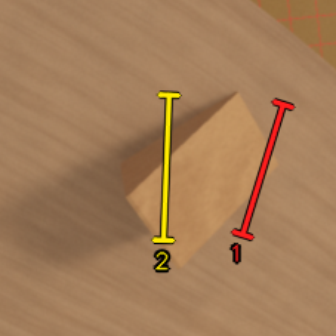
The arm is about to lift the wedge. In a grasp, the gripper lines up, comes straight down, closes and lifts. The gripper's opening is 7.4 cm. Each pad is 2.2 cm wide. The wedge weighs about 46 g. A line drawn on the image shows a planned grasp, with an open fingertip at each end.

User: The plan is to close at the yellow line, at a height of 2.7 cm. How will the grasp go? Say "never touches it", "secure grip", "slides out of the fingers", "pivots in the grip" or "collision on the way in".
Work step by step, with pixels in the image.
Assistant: Open fingertips: [169, 95] and [163, 240]
Way in: a finger hits the wedge at [168, 256].
Answer: collision on the way in
